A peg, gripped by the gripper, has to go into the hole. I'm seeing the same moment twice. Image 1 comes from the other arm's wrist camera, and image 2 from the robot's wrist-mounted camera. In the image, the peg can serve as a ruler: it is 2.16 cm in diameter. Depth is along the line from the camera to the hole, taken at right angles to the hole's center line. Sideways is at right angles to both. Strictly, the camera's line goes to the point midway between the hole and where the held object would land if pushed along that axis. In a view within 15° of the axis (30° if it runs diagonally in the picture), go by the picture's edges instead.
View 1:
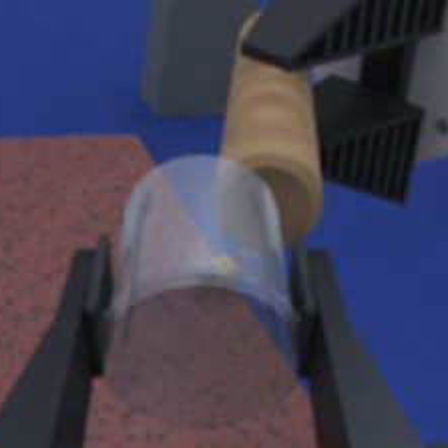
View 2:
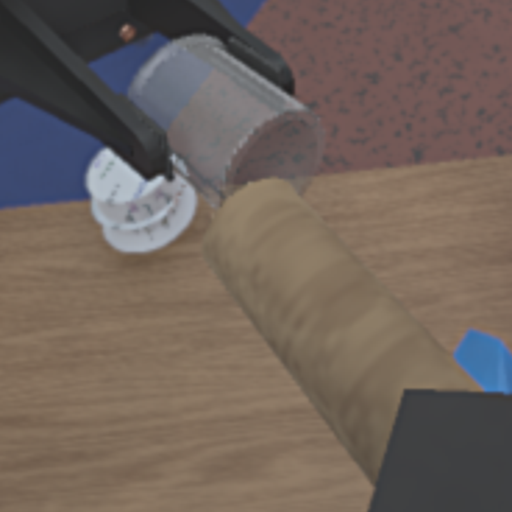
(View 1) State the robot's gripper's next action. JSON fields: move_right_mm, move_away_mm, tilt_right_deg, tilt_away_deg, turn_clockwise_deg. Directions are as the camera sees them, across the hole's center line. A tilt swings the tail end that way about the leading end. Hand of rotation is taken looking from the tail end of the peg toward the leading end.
{"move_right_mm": -12.7, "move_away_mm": -1.5, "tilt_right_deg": -5, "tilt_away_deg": -5, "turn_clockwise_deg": 0}
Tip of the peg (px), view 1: x=267, y=208
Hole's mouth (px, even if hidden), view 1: x=201, y=222
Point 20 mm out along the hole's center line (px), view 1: x=201, y=169
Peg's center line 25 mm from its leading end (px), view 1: x=268, y=155
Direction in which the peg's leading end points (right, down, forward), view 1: [-0.10, 0.56, -0.82]
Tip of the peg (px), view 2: x=244, y=217
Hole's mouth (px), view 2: x=276, y=169
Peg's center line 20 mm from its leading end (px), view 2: x=303, y=287
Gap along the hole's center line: 0.57 cm
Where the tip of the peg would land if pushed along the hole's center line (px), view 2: x=227, y=202
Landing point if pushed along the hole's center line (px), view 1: x=269, y=224
